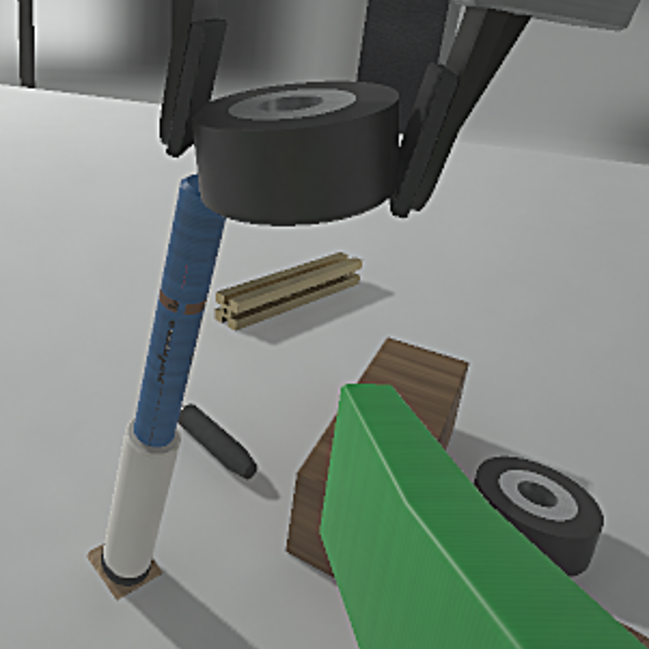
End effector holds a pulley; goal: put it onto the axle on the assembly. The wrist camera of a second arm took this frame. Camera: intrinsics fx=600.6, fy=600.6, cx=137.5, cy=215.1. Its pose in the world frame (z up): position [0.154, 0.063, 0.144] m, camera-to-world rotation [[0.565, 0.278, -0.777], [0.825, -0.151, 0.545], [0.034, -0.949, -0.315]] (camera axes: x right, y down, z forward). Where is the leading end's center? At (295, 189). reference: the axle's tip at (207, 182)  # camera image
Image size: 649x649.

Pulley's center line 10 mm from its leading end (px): (292, 131)
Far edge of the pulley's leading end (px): (297, 160)
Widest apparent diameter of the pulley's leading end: 198 px
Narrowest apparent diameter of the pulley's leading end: 67 px
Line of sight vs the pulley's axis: 70°
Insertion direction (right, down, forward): [-0.14, 0.88, 0.46]
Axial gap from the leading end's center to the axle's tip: 5.7 mm
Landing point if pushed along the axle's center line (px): (287, 219)
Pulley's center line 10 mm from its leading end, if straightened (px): (312, 133)
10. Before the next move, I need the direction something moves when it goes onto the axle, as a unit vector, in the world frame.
[-0.19, 0.00, -0.98]
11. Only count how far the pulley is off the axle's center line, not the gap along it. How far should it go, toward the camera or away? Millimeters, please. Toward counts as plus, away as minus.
-7.4 mm
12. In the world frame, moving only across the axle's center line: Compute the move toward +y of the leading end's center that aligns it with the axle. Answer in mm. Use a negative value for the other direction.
-4.5
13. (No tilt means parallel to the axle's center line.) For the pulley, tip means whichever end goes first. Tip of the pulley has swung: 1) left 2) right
2
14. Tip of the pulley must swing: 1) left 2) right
1
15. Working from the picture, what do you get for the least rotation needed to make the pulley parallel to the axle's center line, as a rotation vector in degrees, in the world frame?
[-11, 14, 2]
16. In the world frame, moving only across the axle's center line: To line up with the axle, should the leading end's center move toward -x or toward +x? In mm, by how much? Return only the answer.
15.9 mm -x
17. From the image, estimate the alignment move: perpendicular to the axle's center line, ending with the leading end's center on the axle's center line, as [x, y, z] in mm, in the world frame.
[-15.9, -4.5, 3.1]
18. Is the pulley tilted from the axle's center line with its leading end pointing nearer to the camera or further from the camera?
Nearer
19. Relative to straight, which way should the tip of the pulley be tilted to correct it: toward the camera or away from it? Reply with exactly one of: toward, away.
away
